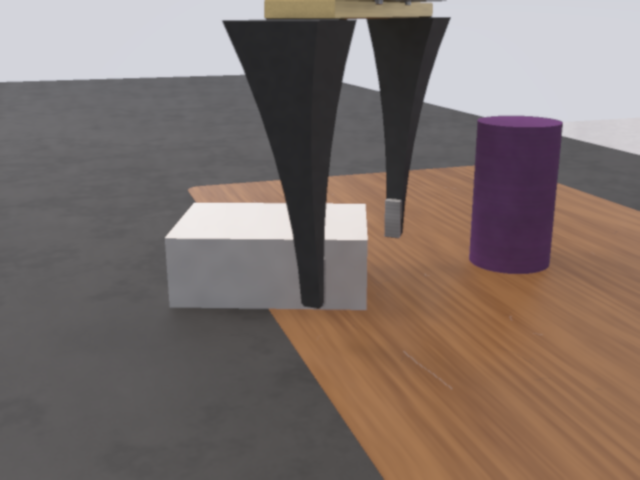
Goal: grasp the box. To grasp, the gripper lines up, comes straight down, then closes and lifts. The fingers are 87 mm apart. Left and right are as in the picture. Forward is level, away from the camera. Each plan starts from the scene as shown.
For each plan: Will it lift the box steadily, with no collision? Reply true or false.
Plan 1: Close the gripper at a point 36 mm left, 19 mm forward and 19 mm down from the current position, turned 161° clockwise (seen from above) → false
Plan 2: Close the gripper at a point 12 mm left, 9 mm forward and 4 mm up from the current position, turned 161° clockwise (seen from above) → true
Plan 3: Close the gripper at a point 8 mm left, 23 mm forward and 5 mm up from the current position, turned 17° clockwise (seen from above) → false
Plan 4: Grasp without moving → false
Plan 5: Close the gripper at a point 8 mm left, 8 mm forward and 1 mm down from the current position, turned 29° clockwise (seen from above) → false
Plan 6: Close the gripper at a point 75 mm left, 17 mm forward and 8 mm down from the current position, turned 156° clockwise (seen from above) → true
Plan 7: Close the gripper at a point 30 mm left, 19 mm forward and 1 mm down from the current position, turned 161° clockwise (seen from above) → true
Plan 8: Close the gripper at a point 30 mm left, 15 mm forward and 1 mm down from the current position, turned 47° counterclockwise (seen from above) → true
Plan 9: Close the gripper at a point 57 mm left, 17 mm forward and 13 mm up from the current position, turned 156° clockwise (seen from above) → true
